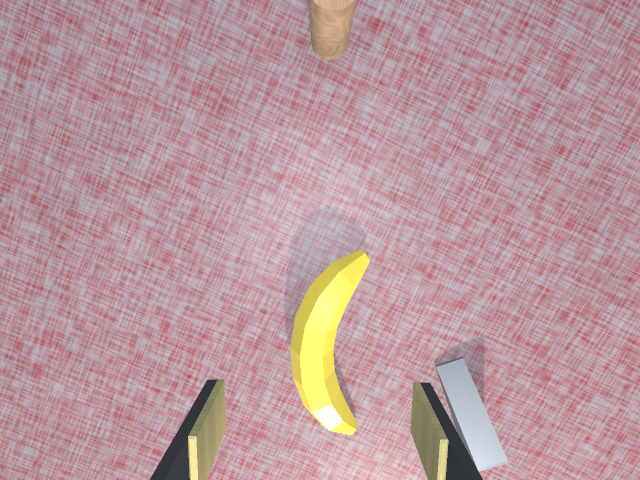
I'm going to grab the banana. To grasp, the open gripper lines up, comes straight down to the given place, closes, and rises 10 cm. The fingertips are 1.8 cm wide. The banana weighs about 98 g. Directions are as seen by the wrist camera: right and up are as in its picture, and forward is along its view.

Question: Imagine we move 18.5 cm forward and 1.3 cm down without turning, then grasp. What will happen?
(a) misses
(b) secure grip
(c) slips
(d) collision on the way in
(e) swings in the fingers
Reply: b

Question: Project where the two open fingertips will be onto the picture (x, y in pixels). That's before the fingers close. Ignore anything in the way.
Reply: (282, 320) and (355, 321)
